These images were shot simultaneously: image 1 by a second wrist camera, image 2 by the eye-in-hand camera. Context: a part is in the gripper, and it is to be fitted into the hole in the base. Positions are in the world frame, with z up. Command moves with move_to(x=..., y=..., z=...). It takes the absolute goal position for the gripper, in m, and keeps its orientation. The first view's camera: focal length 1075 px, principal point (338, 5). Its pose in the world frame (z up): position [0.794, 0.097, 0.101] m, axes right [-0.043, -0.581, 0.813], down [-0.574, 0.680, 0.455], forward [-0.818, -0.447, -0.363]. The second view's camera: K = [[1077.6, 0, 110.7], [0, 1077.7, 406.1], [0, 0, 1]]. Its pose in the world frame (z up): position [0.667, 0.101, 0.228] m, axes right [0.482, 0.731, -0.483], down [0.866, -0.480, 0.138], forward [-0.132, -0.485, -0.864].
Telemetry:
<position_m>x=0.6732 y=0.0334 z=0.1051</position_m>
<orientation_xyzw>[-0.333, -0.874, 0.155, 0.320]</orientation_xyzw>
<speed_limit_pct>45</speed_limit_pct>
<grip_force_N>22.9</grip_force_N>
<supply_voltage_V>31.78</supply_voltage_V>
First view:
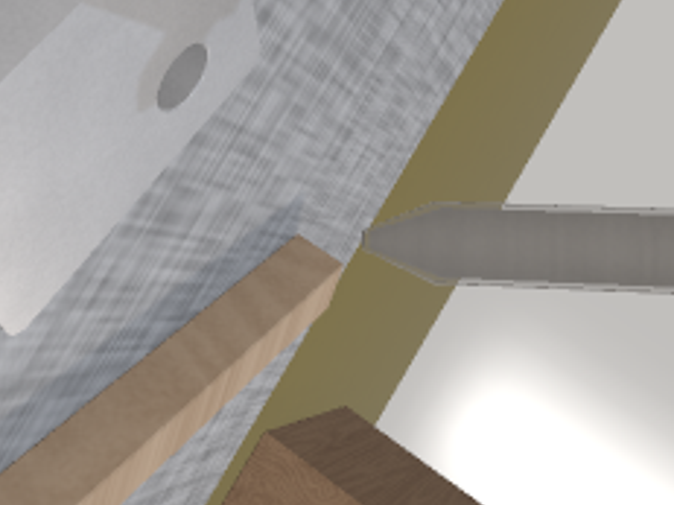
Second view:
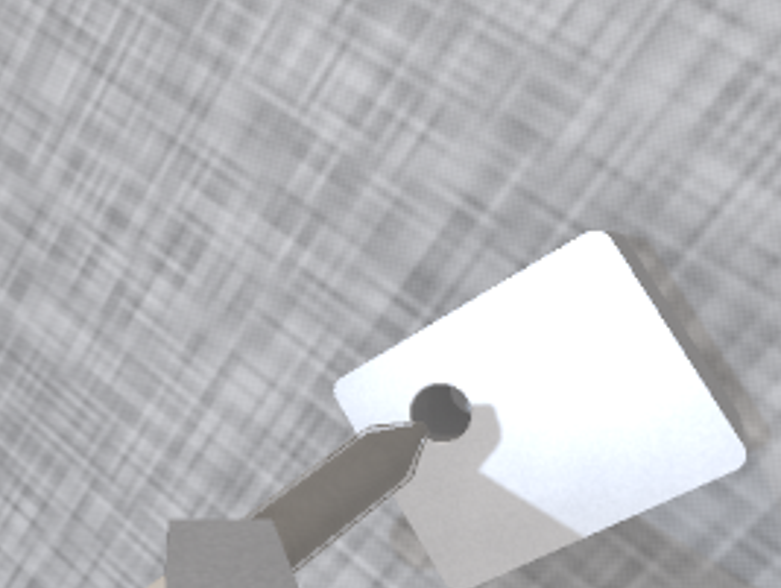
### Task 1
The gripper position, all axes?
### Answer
x=0.6732 y=0.0334 z=0.1051
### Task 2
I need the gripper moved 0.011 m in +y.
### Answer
move_to(x=0.6732, y=0.0444, z=0.1051)
